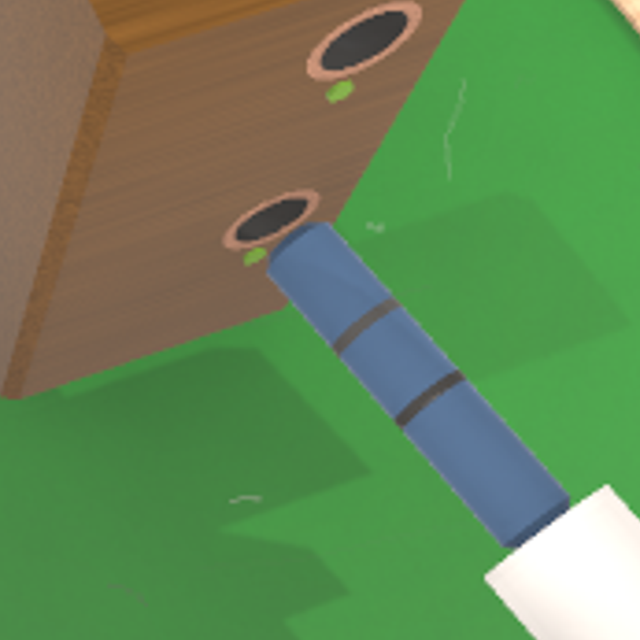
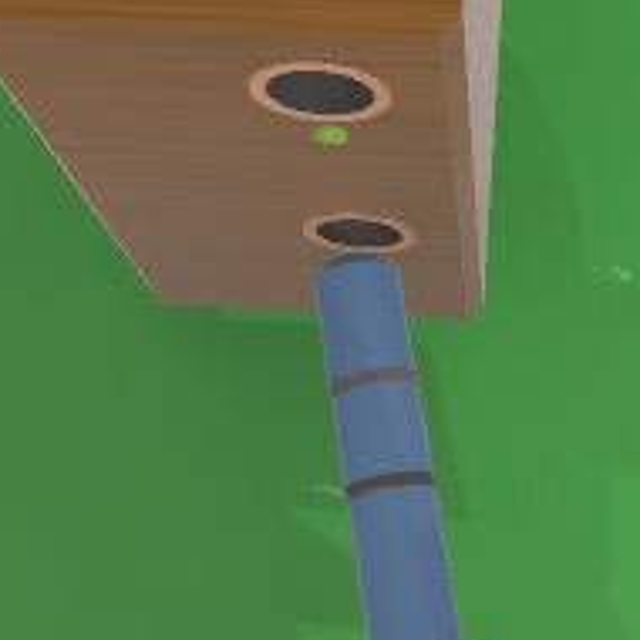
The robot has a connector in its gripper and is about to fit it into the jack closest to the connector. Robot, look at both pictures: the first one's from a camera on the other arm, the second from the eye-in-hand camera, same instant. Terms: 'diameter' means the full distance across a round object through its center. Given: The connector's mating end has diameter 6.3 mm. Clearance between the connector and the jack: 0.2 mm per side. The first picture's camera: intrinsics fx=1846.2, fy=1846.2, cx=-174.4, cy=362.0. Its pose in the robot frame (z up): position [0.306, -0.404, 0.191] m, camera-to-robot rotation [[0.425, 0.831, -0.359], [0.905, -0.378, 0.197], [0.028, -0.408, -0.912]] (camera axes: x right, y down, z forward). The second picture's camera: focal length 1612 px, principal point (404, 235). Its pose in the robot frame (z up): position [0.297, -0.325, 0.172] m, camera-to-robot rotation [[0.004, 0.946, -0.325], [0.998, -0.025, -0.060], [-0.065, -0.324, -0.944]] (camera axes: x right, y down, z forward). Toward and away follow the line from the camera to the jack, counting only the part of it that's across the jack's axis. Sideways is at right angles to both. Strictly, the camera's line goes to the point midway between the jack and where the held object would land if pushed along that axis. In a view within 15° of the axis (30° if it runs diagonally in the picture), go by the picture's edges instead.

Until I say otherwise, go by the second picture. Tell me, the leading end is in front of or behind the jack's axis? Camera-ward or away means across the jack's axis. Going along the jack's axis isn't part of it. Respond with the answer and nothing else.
in front
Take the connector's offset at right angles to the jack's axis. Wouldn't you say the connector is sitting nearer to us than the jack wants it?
Yes
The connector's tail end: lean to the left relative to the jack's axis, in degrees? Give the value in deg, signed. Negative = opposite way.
-14
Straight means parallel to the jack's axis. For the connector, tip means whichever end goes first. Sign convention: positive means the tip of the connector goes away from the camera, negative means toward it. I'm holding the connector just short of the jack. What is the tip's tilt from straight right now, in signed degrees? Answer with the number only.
2
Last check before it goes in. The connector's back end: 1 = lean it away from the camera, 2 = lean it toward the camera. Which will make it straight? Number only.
1
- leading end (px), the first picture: (290, 240)
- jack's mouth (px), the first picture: (271, 219)
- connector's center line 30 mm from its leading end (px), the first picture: (545, 531)
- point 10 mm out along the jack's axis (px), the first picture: (326, 322)
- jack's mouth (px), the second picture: (359, 233)
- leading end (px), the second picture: (353, 263)
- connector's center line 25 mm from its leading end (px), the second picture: (409, 603)
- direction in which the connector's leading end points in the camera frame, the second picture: [-0.16, -0.93, 0.33]
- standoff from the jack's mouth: 2.9 mm
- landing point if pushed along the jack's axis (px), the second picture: (356, 227)
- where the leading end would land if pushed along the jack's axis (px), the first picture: (275, 211)
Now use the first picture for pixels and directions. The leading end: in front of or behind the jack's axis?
in front
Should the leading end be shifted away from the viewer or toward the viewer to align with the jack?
away
